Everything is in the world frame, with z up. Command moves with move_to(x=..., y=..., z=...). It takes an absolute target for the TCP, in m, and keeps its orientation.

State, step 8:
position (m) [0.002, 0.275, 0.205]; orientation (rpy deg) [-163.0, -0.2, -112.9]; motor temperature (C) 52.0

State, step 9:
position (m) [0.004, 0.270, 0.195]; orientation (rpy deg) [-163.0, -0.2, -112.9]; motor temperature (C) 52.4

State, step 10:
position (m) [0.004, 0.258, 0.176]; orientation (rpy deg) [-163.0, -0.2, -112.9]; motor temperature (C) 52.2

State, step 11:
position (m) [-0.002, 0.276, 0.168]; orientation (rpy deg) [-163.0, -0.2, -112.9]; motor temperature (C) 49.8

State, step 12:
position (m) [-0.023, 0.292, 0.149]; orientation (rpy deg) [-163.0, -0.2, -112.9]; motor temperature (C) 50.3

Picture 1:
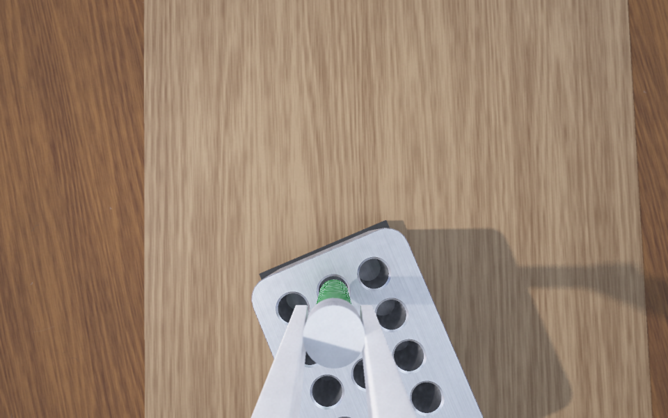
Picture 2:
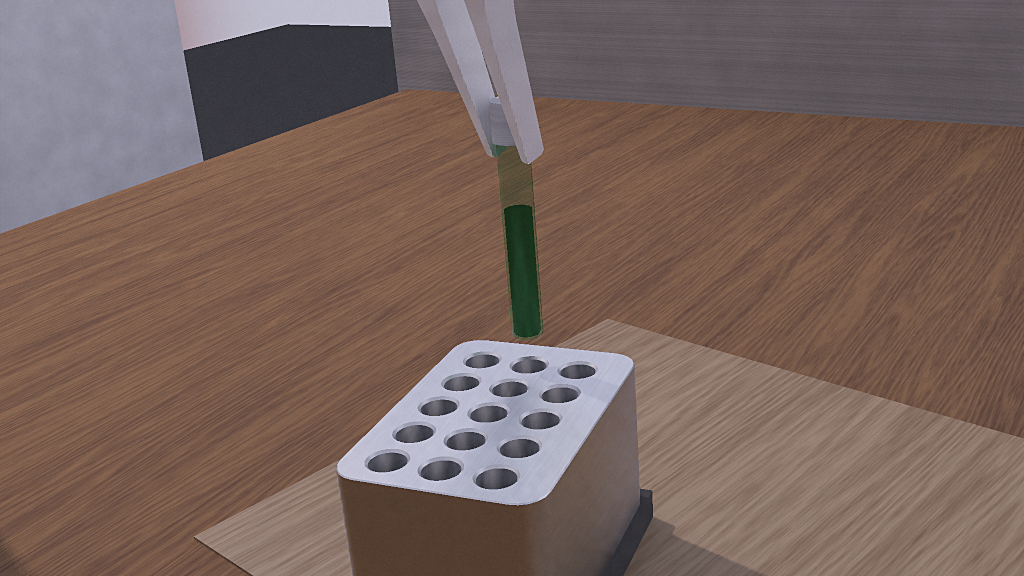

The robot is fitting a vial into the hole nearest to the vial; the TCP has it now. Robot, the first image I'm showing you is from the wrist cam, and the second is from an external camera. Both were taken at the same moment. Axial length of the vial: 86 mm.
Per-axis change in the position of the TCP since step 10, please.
[-0.027, 0.034, -0.027]
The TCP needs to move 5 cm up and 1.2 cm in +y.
move_to(x=-0.023, y=0.304, z=0.199)
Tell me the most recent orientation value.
[-163.0, -0.2, -112.9]
